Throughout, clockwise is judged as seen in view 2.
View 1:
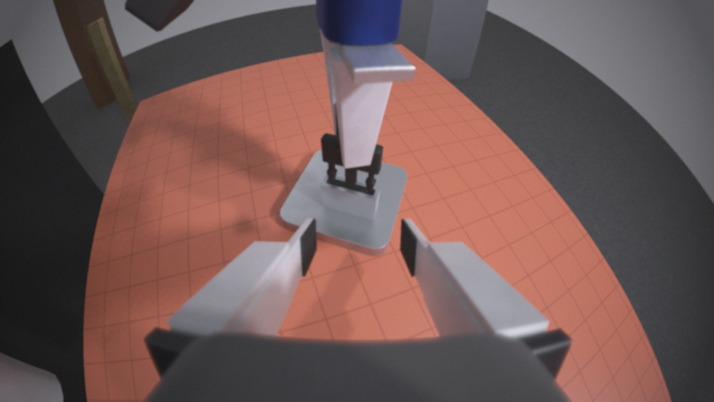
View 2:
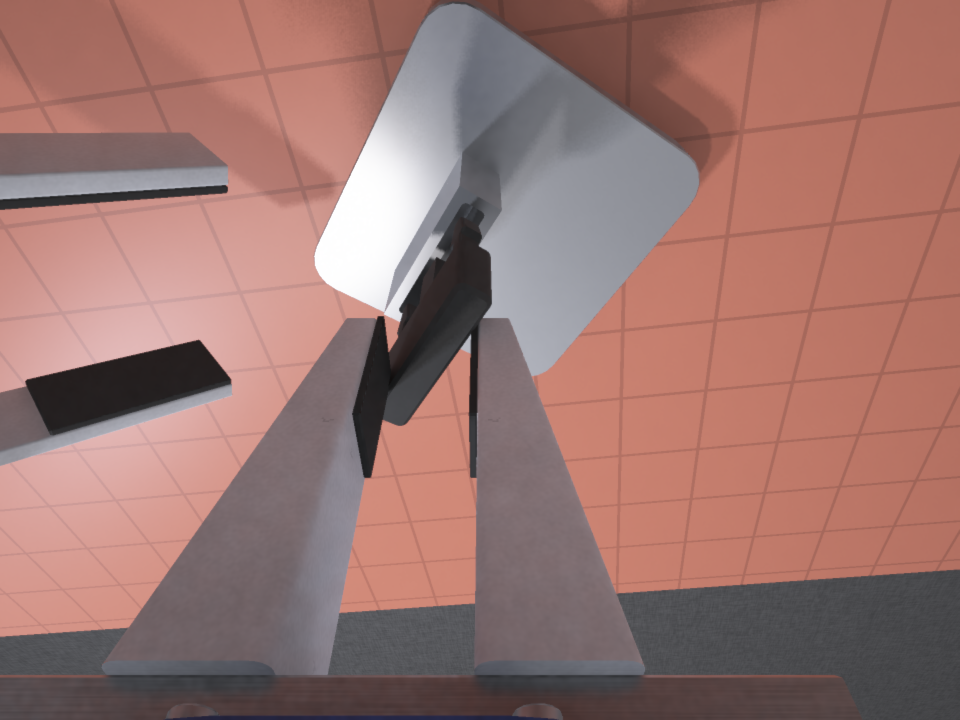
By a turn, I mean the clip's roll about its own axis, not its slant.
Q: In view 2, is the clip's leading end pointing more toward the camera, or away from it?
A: away
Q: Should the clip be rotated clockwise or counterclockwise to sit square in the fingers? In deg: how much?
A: counterclockwise, 31.1°
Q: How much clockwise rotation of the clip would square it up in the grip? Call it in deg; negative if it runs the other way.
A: -31.1
